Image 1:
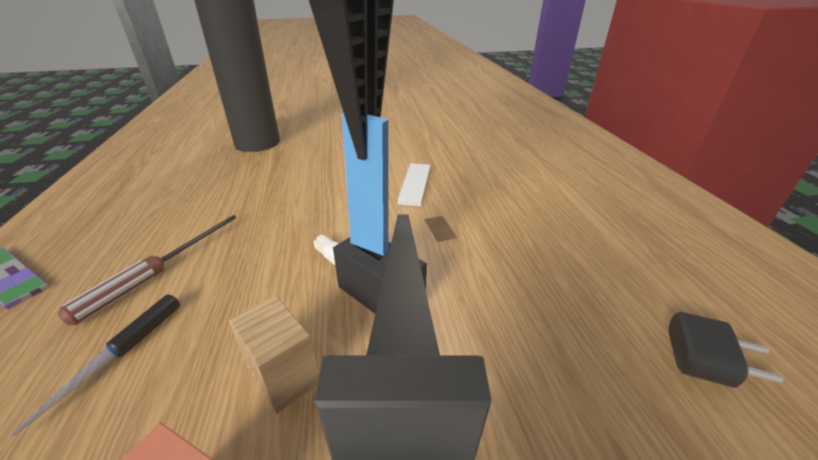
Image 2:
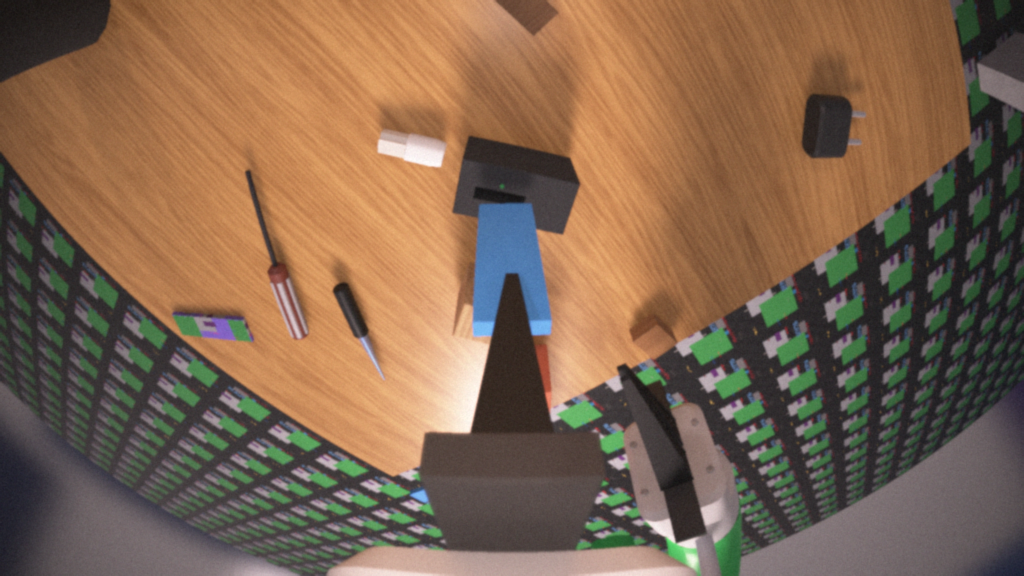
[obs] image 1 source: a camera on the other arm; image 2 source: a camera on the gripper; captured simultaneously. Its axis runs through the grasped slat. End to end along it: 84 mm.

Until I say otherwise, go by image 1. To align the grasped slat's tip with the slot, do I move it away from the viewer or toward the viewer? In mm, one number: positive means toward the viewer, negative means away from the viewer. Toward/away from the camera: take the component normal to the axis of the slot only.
-4.4
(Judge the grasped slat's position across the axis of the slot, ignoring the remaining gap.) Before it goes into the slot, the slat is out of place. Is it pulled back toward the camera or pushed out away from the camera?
Pulled back
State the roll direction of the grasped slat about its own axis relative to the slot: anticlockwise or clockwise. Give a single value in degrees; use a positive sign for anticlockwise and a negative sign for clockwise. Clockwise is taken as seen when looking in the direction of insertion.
13.2
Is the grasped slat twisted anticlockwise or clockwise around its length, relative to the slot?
Anticlockwise
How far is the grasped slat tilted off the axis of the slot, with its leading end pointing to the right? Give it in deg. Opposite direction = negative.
-1.8
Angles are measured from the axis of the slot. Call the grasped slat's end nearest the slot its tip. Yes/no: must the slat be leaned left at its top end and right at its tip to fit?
yes
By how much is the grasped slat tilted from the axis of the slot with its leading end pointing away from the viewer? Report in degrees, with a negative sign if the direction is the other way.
0.0
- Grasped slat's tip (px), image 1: [369, 246]
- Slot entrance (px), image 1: [369, 250]
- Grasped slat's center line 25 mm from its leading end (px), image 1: [368, 213]
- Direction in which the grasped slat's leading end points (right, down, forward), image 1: [-0.02, 0.82, 0.57]
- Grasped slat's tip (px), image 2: [505, 209]
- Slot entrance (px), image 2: [499, 197]
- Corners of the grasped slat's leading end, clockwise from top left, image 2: [479, 204], [531, 203], [531, 214], [479, 215]
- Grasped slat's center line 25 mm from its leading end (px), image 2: [506, 235]
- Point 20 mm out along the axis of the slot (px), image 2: [498, 216]
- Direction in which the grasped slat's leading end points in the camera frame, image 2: [-0.04, -0.59, 0.81]
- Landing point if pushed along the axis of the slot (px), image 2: [505, 203]
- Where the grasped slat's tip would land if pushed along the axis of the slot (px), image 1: [369, 254]
